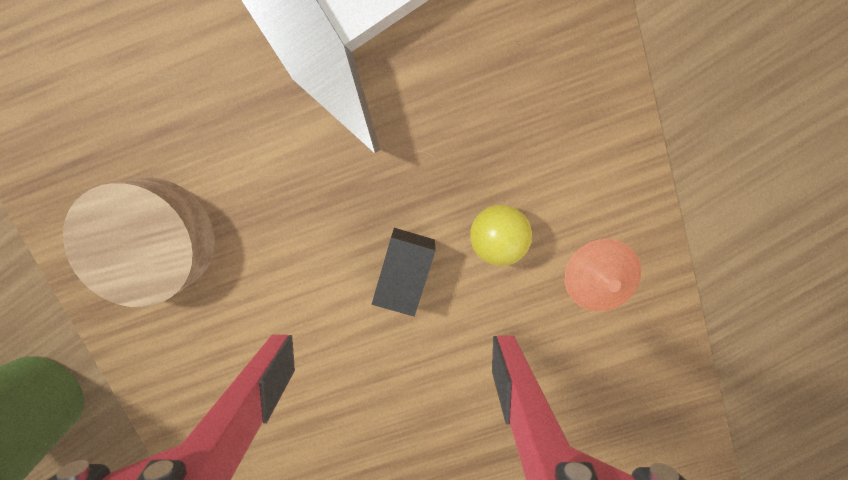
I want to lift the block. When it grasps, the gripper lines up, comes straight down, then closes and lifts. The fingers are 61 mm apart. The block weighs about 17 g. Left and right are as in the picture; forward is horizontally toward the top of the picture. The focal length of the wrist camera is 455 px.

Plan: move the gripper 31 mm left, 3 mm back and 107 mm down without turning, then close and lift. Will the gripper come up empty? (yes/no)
yes

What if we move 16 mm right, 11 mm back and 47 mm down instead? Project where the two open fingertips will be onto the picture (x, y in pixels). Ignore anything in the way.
[366, 321] and [513, 322]

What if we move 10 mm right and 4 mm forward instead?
[326, 340] and [526, 341]

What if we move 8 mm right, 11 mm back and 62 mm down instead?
[352, 308] and [489, 309]

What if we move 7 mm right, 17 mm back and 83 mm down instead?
[358, 303] and [482, 303]

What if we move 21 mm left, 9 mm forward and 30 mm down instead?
[256, 292] and [422, 292]

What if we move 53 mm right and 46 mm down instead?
[455, 298] and [606, 298]
